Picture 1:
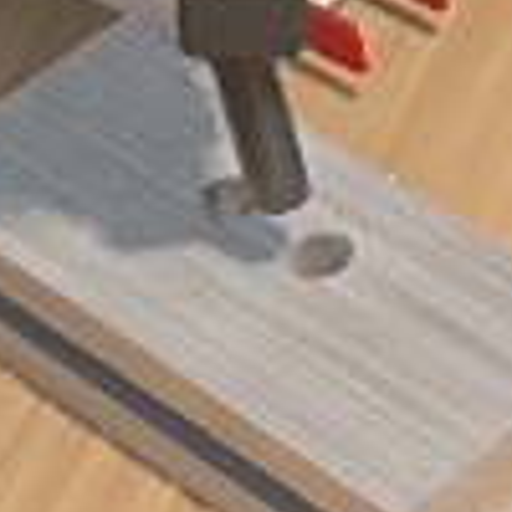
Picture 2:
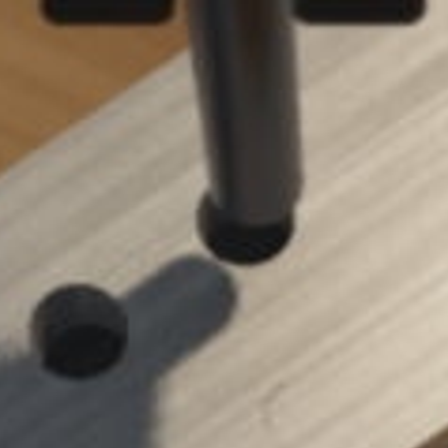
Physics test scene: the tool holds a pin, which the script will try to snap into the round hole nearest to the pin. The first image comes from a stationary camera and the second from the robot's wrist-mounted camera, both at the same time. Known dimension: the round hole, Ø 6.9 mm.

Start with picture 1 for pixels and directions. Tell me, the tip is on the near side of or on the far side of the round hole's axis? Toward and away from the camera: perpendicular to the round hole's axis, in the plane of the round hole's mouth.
Near side
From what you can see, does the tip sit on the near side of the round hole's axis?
Yes
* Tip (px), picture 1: (281, 198)
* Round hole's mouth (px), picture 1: (320, 255)
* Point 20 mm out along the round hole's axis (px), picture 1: (277, 104)
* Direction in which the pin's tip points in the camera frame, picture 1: [0.08, 0.66, 0.75]
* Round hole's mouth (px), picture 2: (245, 218)
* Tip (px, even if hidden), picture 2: (256, 185)
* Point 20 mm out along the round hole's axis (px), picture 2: (229, 73)
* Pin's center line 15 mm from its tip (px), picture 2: (245, 69)
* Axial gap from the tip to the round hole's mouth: 9.3 mm
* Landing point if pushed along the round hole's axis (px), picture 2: (262, 246)
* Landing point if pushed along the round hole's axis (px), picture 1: (301, 267)
